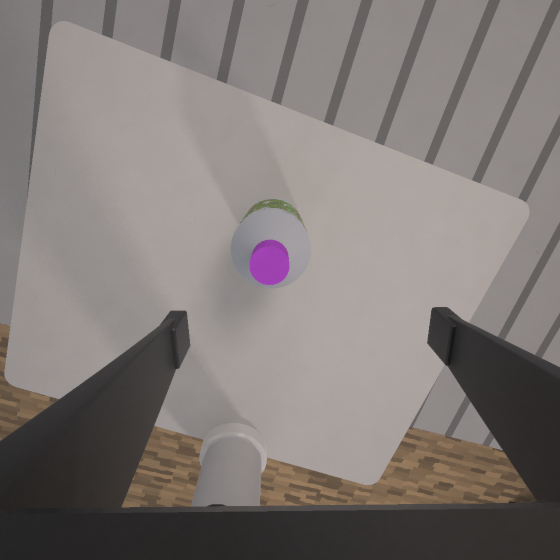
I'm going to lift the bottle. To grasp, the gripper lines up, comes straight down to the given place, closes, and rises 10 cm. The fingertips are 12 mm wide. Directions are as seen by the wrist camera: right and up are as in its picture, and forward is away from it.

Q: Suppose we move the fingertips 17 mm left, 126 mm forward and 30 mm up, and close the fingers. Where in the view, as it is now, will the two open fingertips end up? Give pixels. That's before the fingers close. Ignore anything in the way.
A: (211, 263) and (332, 261)

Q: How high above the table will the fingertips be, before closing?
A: 147 mm

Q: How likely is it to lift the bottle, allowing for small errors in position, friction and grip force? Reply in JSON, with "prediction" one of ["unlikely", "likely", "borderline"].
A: {"prediction": "likely"}

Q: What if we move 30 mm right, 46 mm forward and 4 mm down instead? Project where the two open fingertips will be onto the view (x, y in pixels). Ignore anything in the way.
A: (273, 323) and (450, 320)

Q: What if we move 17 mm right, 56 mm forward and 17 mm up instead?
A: (249, 281) and (416, 279)

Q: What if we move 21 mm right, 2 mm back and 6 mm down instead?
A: (245, 347) and (489, 344)

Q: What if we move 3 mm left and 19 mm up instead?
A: (179, 276) and (419, 273)

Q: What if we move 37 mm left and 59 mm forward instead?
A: (148, 313) and (312, 311)

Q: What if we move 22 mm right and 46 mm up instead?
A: (250, 201) and (490, 198)
